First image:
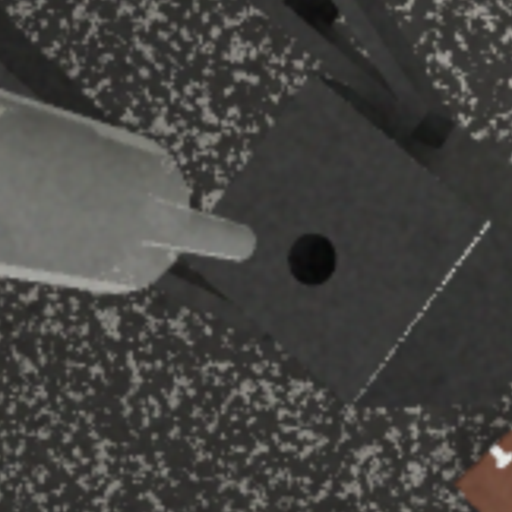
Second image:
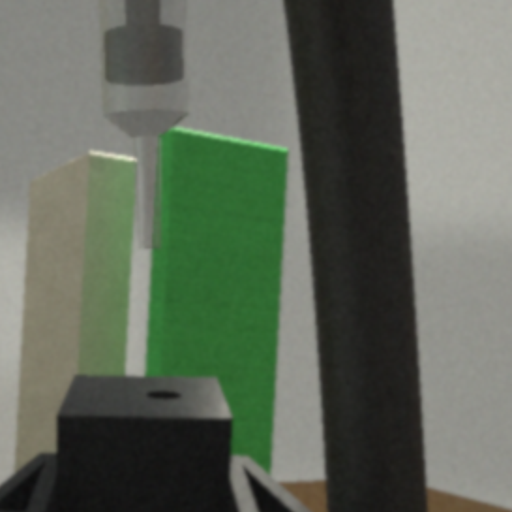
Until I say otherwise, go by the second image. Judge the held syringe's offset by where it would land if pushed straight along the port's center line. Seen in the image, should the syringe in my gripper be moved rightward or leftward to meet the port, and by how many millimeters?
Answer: Rightward, 3 mm
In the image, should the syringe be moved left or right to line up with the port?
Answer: Right
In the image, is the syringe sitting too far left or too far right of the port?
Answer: Left
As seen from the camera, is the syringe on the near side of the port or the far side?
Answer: far
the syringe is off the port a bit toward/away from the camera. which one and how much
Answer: away, 3 mm
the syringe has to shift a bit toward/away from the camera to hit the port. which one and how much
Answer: toward, 3 mm
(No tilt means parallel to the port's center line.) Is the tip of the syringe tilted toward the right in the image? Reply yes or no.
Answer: yes
